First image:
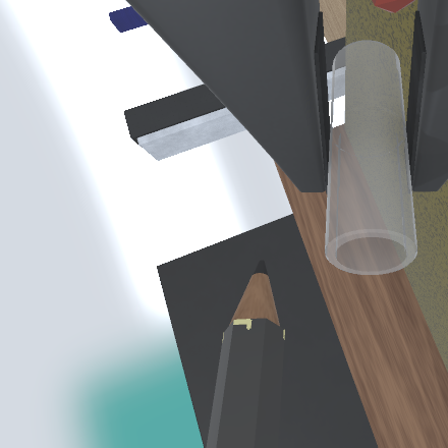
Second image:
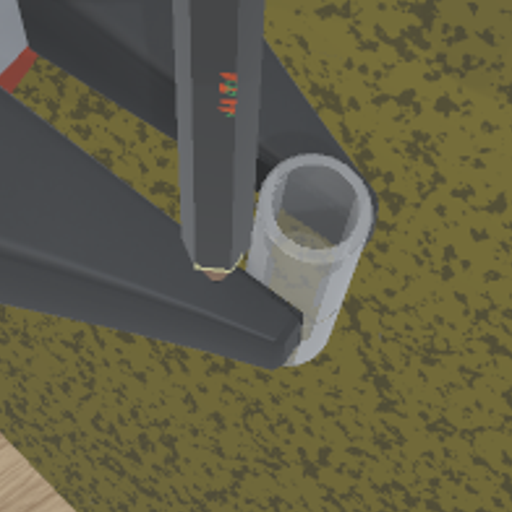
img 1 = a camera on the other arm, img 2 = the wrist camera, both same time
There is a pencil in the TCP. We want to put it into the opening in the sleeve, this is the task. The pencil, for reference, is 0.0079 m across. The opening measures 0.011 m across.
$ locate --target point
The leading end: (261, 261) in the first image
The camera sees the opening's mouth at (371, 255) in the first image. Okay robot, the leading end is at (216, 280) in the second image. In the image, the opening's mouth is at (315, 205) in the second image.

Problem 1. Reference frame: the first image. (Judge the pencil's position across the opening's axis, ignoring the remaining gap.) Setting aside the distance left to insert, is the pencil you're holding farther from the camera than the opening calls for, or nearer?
Nearer
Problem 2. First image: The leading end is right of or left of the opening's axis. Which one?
Left
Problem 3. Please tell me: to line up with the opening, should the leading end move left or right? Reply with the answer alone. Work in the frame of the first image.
Right
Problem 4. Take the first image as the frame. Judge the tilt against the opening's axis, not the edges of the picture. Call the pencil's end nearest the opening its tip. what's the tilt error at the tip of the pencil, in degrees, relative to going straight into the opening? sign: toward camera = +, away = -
-5.0°
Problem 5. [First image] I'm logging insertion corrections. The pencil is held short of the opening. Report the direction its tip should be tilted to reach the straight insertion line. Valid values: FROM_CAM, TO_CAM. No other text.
TO_CAM
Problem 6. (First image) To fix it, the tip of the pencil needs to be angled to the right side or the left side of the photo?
It needs to be angled to the right side.
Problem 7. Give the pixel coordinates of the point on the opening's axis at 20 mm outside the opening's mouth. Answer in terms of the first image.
(374, 397)
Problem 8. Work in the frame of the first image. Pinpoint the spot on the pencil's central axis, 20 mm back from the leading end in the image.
(245, 411)
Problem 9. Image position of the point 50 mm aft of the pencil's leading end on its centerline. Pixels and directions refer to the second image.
(218, 45)
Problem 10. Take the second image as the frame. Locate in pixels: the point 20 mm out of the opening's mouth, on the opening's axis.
(334, 138)
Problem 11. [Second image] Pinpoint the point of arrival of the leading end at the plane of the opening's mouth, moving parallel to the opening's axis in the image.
(215, 288)
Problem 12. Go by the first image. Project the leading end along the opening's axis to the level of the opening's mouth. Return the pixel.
(264, 243)
